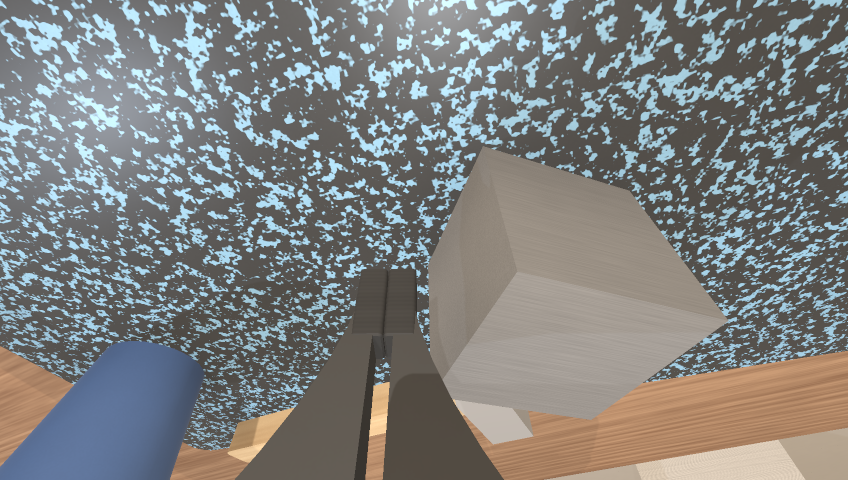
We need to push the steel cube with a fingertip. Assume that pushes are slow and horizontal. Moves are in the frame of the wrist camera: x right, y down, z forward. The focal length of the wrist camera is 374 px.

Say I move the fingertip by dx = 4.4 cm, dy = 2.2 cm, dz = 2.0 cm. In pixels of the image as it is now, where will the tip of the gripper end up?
(519, 337)

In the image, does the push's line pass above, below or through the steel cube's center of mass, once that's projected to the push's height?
Below it

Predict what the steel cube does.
It slides, and turns counterclockwise by about 40° (seen from above).

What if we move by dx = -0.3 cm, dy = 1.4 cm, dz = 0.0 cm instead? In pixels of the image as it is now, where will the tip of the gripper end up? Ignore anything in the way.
(380, 328)

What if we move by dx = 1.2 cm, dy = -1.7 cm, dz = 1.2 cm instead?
(428, 227)

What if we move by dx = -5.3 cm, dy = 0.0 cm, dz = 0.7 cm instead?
(226, 278)
